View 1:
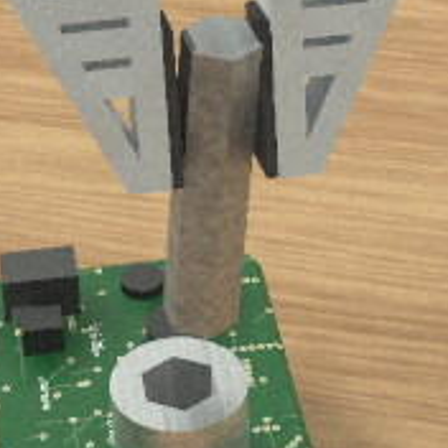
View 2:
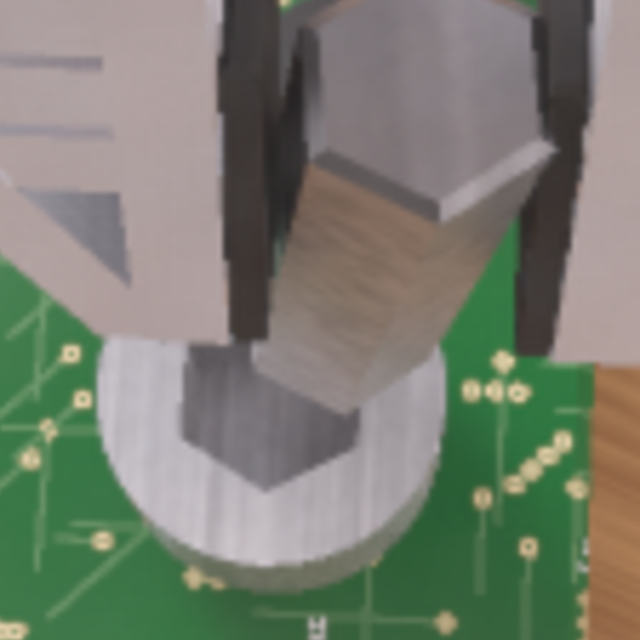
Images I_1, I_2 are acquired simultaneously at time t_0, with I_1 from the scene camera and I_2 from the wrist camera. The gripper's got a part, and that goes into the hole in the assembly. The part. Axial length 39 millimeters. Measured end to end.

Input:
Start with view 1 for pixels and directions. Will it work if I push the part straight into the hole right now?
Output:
No. Tilt the part's tail end 4.7° to the left, pivoting on its tip. Turn it 7.2° clockwise, as seen from its tail end. Move the part 2.8 mm to the left and 2.3 mm nearer to the camera. Then push it straight in.
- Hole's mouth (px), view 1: [178, 383]
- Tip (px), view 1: [199, 317]
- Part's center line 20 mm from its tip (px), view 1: [210, 179]
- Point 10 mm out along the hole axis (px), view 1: [176, 318]
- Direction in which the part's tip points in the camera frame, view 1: [-0.03, 0.79, 0.61]
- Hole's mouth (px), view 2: [271, 391]
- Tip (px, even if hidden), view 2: [336, 318]
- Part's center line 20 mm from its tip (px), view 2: [376, 218]
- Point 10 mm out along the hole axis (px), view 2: [264, 350]
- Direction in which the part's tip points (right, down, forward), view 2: [-0.08, 0.26, 0.96]
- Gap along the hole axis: 8.0 mm
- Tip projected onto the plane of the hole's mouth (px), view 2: [338, 353]
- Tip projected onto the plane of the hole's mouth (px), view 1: [201, 369]
